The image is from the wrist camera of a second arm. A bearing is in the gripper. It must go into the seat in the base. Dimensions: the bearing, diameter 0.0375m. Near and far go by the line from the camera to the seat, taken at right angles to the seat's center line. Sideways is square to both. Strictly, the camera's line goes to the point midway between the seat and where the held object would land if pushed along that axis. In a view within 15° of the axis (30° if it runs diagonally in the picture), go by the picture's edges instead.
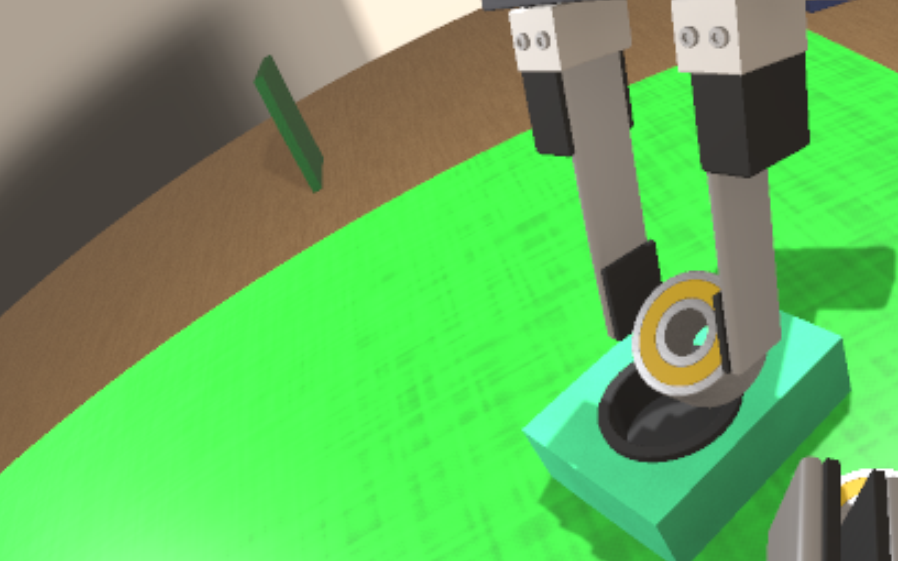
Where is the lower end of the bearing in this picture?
(712, 346)

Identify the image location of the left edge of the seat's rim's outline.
(610, 419)

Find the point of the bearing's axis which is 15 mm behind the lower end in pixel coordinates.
(687, 333)

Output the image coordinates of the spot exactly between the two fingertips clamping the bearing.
(692, 338)

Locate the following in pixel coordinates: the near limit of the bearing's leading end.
(741, 394)

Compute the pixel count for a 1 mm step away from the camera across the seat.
2.2

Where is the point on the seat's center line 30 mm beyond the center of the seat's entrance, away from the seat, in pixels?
(638, 326)

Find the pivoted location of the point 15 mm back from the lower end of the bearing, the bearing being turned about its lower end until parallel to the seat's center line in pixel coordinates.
(700, 309)

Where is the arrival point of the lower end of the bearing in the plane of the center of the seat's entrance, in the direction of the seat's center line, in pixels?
(721, 372)

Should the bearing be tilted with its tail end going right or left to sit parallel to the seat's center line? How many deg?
Right, 22°

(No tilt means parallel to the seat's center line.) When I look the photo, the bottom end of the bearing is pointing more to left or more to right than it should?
right

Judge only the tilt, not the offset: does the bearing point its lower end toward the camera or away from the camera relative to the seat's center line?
Away

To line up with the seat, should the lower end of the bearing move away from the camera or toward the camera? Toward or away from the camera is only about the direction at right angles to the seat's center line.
Toward

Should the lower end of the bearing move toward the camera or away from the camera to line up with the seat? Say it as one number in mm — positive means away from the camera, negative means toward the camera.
-1.9

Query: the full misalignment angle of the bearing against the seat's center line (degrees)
32°
